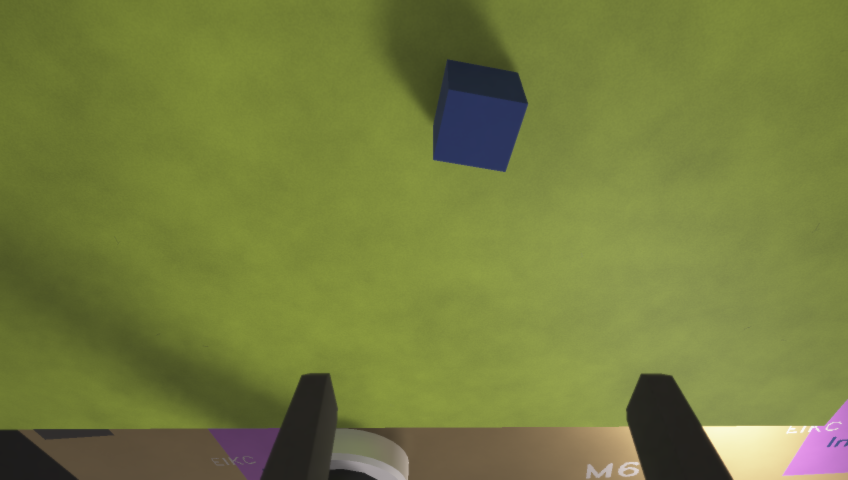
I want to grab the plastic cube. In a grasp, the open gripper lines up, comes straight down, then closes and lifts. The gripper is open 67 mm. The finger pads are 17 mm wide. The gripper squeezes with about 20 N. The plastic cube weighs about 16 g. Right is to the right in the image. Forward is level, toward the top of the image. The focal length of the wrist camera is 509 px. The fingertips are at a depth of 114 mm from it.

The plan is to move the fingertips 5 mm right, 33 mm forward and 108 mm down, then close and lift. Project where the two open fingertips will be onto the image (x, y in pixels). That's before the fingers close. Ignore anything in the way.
[384, 66] and [578, 63]

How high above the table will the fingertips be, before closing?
6 mm

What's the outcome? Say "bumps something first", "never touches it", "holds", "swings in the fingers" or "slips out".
holds
